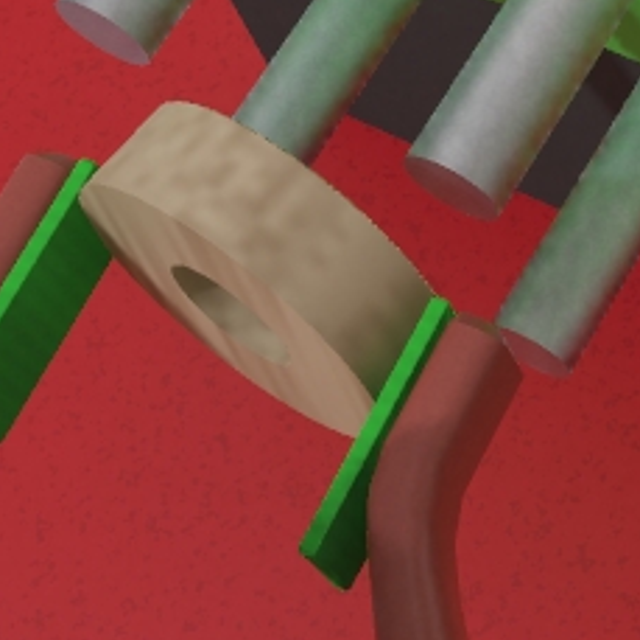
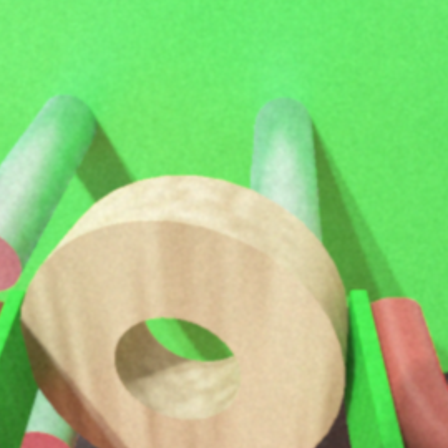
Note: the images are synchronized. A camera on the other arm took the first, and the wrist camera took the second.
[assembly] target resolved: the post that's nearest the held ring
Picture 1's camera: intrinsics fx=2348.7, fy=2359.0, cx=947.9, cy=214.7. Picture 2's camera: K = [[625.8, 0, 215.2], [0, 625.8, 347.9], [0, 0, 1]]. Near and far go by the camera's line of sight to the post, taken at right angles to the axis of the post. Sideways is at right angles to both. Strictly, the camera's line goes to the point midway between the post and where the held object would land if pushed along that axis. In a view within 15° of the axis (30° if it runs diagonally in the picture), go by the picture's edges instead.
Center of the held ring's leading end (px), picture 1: (306, 232)
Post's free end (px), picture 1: (451, 188)
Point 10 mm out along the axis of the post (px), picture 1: (408, 255)
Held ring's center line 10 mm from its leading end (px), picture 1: (252, 292)
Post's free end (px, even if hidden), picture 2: (283, 270)
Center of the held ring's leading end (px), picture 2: (198, 315)
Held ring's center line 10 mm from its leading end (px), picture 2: (183, 355)
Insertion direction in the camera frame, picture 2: [0.08, -0.67, 0.74]
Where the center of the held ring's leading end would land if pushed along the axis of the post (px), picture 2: (206, 269)
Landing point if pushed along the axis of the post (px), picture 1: (361, 149)
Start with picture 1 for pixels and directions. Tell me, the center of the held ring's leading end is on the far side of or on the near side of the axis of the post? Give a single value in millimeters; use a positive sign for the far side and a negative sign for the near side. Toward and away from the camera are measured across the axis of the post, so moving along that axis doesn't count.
+6
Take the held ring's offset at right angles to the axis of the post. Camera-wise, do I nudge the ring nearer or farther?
nearer
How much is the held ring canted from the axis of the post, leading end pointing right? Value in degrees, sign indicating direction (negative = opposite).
+8
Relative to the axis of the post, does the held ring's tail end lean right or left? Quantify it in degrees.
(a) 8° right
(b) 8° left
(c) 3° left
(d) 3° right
b
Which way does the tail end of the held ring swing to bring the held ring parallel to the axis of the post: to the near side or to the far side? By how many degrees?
Far side, 1°
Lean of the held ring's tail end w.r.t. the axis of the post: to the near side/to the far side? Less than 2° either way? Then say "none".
none
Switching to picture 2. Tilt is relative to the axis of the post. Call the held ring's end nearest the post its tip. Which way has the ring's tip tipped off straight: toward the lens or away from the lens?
Away from the lens, by 4°.
